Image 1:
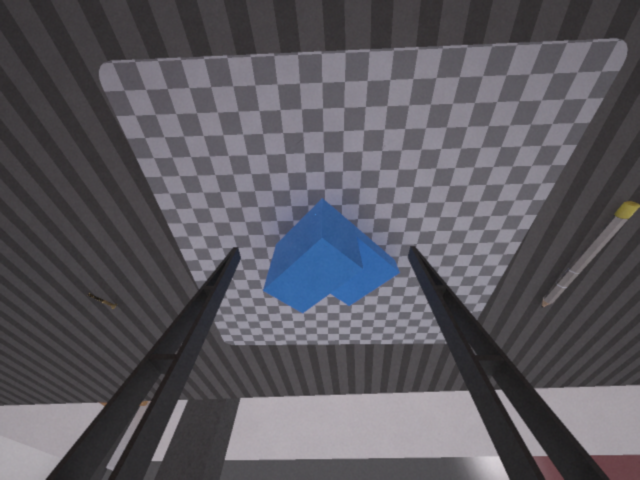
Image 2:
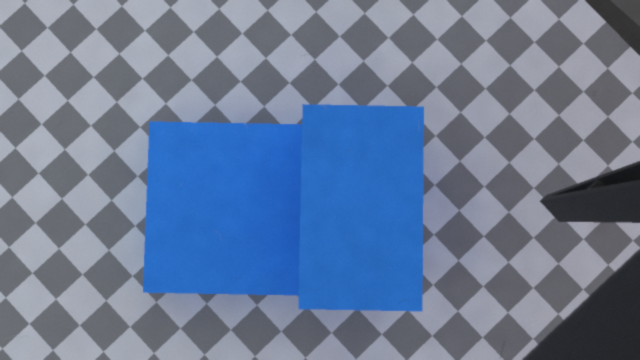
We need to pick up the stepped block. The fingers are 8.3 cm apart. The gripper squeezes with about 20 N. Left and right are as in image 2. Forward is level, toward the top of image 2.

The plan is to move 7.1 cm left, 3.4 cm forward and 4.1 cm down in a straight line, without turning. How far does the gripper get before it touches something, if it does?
About 3.4 cm
